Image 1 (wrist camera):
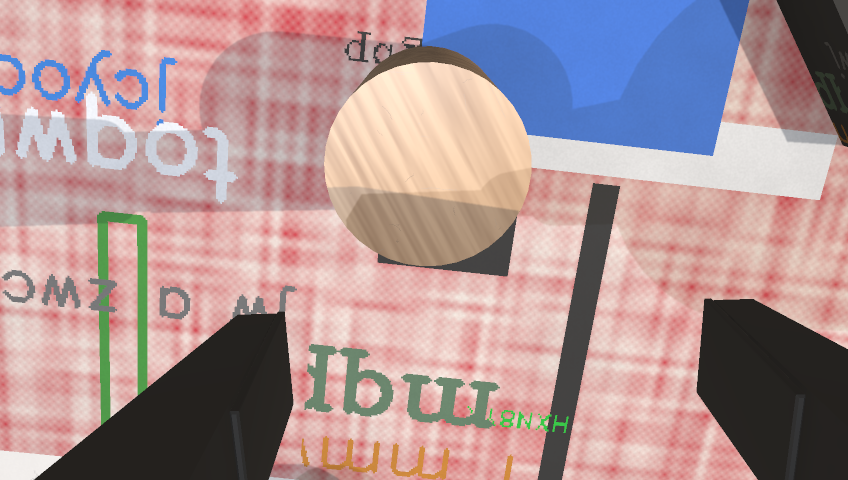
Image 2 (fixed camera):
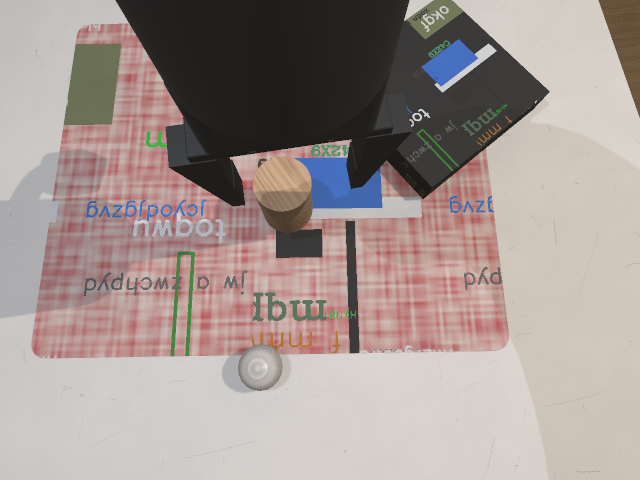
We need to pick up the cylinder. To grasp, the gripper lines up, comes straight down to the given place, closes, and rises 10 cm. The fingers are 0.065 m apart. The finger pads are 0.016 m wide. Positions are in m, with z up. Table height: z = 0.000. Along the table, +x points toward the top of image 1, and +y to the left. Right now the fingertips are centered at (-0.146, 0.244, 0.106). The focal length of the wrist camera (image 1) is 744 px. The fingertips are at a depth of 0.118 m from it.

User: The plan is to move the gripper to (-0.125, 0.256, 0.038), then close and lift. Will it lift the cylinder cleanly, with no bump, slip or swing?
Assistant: Yes

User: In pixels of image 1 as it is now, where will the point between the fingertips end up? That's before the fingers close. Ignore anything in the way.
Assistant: (423, 145)

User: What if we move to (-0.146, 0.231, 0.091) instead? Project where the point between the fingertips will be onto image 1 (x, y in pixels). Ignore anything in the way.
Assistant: (560, 316)

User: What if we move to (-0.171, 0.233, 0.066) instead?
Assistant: (525, 376)
